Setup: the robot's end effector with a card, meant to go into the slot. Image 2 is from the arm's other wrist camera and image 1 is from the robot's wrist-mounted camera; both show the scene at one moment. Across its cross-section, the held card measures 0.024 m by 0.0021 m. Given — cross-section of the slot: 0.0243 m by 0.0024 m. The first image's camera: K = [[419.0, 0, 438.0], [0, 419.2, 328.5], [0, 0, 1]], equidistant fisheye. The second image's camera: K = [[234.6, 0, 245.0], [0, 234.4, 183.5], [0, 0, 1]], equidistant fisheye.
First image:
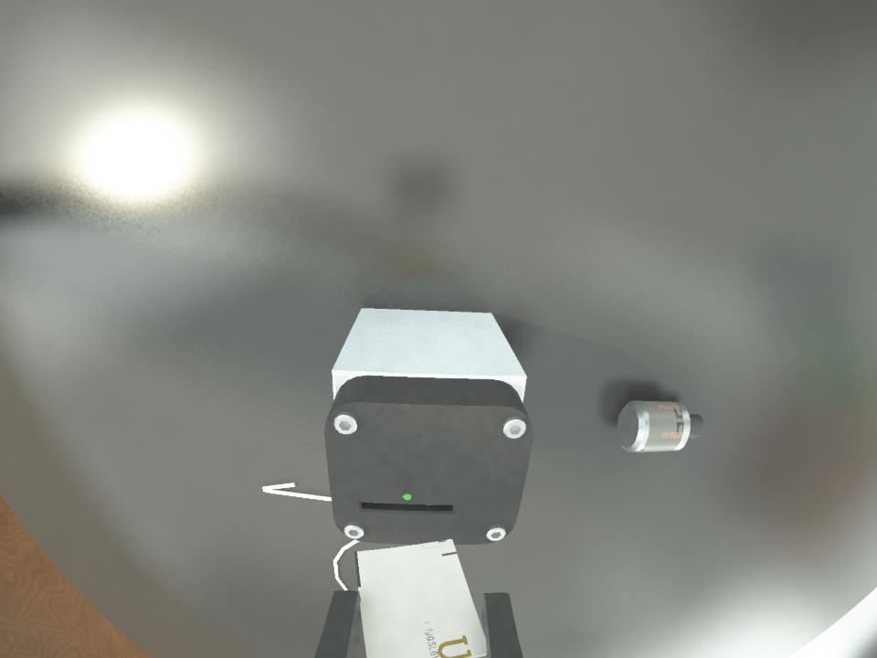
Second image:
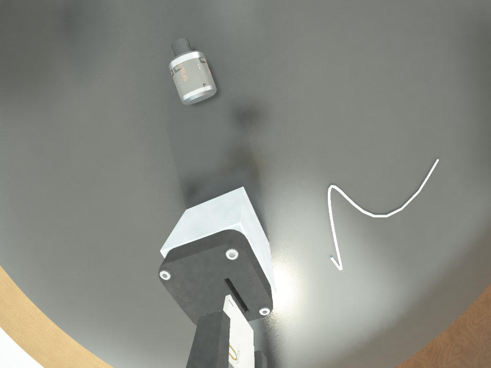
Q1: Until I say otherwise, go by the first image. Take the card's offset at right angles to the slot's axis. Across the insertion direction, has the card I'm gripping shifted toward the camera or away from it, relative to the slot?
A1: It has shifted away from the camera.
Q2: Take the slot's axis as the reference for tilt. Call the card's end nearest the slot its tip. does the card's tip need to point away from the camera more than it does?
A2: yes
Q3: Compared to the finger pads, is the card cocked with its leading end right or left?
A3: Left
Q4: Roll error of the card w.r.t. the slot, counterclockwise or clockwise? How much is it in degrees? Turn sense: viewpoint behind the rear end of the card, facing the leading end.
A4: 3° counterclockwise
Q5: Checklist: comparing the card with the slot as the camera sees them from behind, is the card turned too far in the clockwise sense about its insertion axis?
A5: No
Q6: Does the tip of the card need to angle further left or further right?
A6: Further right
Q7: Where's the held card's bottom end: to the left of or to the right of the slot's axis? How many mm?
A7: 0.6 mm left
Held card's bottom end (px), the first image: [403, 548]
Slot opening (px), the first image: [407, 508]
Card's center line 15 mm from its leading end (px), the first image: [414, 598]
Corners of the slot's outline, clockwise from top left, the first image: [361, 503], [453, 506], [452, 512], [361, 510]
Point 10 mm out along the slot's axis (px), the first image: [406, 535]
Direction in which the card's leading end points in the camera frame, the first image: [-0.21, -0.38, 0.90]
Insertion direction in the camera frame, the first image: [-0.04, -0.32, 0.95]
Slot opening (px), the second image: [237, 296]
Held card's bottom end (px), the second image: [240, 314]
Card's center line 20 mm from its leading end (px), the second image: [238, 344]
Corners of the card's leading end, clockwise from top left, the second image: [225, 295], [230, 294], [253, 331], [249, 332]
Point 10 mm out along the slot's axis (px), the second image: [236, 311]
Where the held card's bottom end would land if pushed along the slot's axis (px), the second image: [241, 296]
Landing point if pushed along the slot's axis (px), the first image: [404, 513]
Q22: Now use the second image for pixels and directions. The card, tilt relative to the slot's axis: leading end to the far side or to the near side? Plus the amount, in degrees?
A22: 11° to the far side
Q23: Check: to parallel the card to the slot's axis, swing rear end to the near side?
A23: No
